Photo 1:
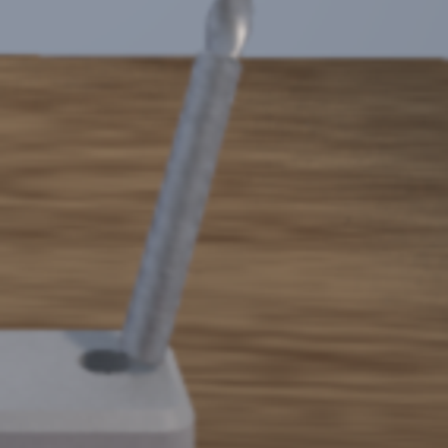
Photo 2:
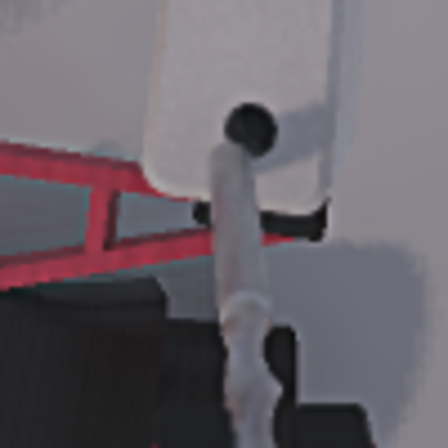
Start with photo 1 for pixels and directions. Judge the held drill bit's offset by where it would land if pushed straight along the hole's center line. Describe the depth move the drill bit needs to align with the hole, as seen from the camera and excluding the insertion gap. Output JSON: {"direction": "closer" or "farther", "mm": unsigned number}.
{"direction": "farther", "mm": 1.4}
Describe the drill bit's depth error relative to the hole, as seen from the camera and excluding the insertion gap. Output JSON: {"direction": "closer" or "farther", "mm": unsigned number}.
{"direction": "closer", "mm": 1.4}
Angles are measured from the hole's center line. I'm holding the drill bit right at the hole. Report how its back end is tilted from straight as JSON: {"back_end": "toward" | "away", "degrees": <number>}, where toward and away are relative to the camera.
{"back_end": "away", "degrees": 13}
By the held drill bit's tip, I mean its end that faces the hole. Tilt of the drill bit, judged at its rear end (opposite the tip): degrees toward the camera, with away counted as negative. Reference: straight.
-13°
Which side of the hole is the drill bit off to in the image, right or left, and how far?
Right, 3.2 mm
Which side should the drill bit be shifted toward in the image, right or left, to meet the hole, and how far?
Left, 3.2 mm
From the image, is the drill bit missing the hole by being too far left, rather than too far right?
No
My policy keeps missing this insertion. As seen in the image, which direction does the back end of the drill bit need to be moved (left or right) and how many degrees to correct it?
Left, 16 degrees
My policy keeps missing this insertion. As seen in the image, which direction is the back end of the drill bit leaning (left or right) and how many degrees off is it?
Right, 16 degrees
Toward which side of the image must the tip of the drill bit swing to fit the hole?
Right
